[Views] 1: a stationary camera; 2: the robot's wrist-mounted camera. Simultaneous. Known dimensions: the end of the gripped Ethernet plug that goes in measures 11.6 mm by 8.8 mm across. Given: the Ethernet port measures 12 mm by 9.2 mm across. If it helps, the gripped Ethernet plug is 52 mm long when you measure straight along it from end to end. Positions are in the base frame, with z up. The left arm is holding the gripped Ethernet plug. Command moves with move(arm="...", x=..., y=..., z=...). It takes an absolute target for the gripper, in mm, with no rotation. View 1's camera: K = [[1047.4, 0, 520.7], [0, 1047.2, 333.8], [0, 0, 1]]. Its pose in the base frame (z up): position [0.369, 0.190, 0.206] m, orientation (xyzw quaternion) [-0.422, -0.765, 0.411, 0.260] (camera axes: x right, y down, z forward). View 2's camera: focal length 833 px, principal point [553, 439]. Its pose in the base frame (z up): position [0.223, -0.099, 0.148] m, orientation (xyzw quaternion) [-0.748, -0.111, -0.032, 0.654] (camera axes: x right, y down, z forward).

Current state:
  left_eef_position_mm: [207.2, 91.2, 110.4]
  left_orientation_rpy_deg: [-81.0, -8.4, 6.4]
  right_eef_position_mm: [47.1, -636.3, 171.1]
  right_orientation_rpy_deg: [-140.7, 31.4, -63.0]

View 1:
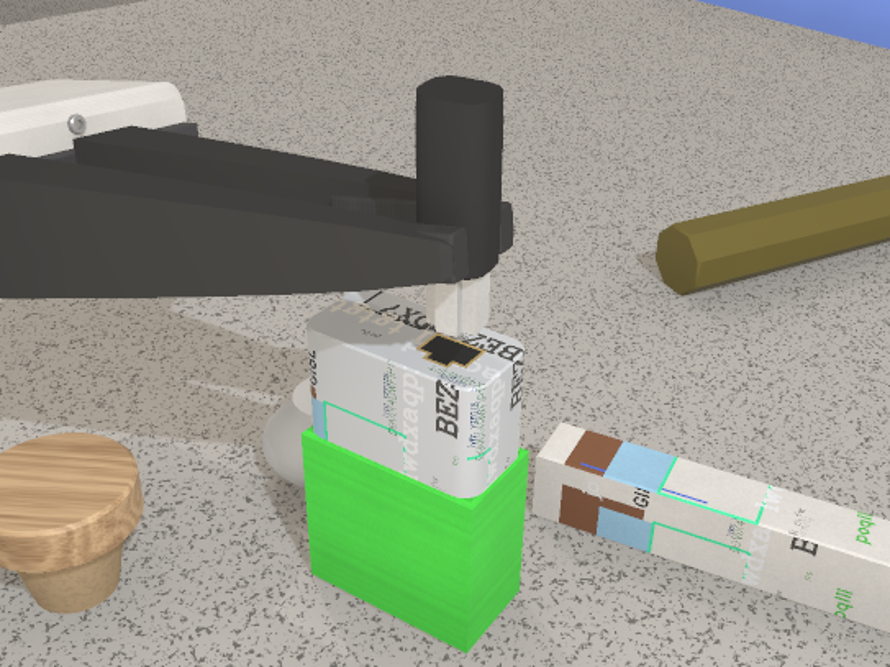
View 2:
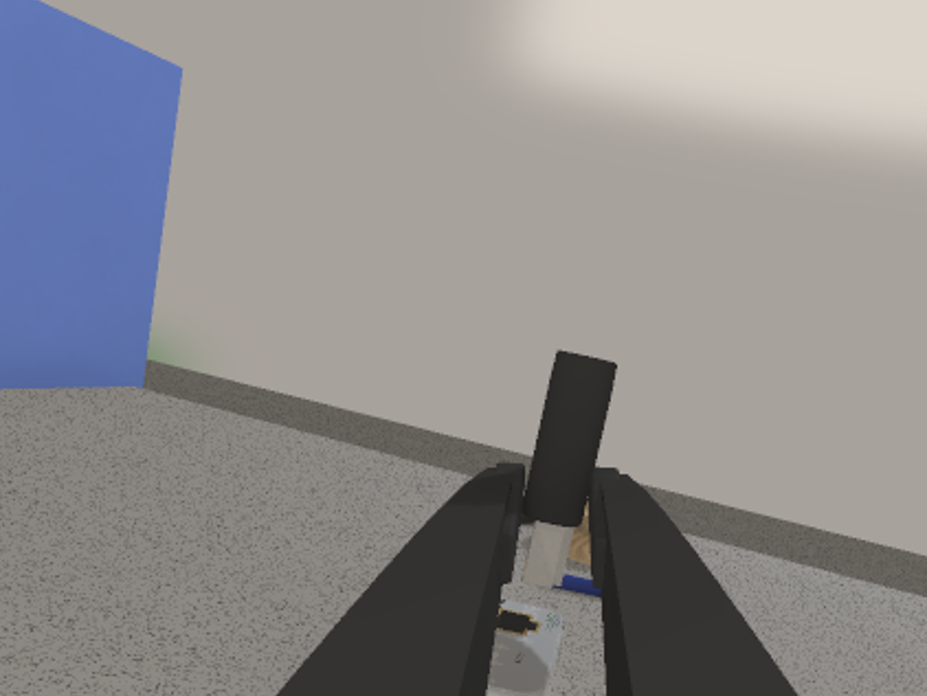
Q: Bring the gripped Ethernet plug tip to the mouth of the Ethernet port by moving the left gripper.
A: move(arm="left", x=203.9, y=87.4, z=100.3)

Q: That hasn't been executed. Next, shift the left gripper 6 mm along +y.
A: move(arm="left", x=207.2, y=97.2, z=110.4)
